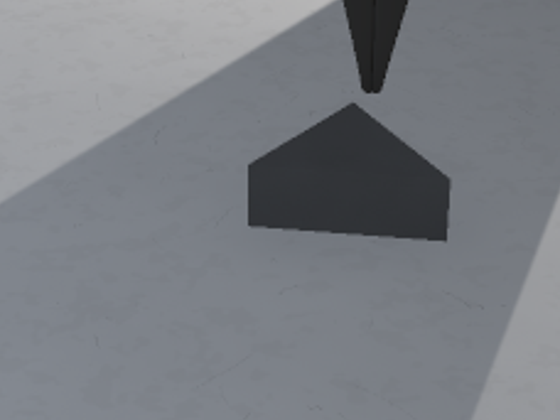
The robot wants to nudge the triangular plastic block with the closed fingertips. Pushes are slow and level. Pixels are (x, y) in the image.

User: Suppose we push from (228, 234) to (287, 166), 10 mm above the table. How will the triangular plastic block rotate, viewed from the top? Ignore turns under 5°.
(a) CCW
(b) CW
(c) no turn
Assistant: b
